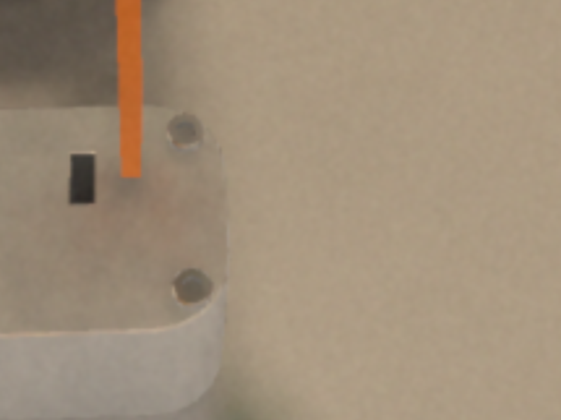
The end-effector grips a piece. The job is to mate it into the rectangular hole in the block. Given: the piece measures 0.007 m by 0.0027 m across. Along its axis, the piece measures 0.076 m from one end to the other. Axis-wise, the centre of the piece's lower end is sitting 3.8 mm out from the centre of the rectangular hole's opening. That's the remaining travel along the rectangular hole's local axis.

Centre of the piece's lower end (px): (131, 156)
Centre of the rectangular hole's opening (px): (82, 177)
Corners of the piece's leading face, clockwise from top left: (122, 133), (141, 133), (141, 178), (121, 178)
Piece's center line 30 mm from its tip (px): (129, 34)
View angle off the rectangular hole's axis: 27 degrees
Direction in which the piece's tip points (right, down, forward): [-0.03, 0.57, 0.82]
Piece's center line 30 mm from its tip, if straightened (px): (124, 40)
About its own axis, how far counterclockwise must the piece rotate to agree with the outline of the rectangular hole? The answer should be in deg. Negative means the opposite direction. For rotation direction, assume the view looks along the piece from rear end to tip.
2
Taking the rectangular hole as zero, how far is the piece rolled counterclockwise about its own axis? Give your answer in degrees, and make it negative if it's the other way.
-2
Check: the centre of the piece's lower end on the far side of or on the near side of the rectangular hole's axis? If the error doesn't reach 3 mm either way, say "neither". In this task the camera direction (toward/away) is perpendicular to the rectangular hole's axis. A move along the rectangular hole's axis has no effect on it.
neither
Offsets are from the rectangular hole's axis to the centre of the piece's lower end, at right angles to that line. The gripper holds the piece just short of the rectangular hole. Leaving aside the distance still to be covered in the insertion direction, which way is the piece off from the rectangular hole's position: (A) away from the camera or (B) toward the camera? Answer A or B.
A
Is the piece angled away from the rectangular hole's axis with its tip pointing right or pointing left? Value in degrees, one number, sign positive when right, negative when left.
-1
